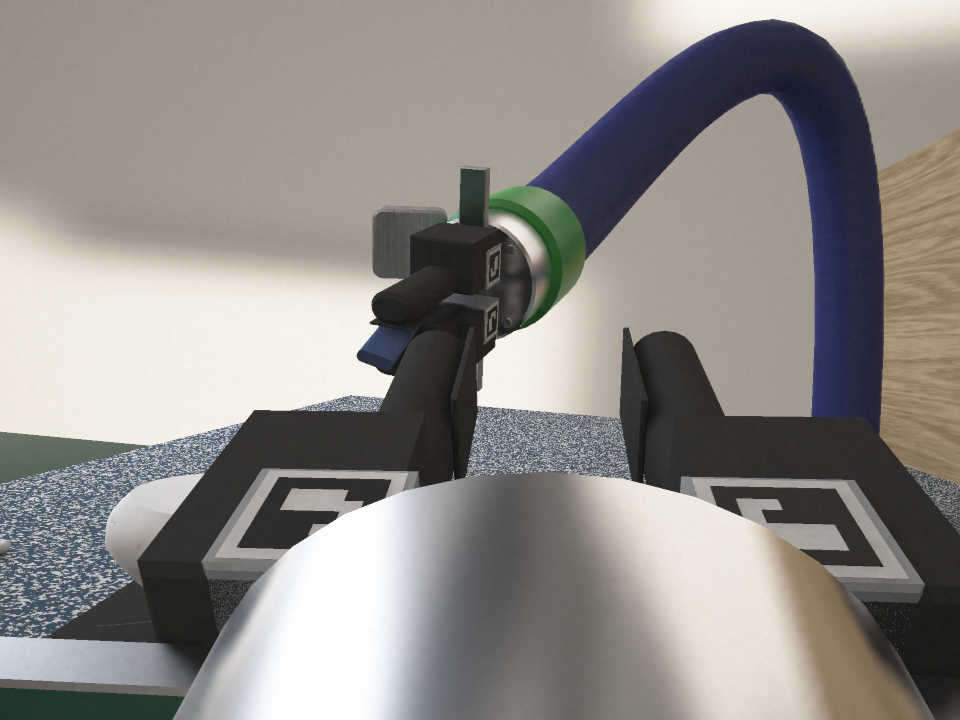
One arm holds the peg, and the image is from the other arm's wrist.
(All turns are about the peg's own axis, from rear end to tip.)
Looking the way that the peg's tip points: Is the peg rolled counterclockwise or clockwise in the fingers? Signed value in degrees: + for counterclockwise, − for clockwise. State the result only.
+16
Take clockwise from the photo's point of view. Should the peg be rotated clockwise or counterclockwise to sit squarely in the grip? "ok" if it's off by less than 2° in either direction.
Counterclockwise
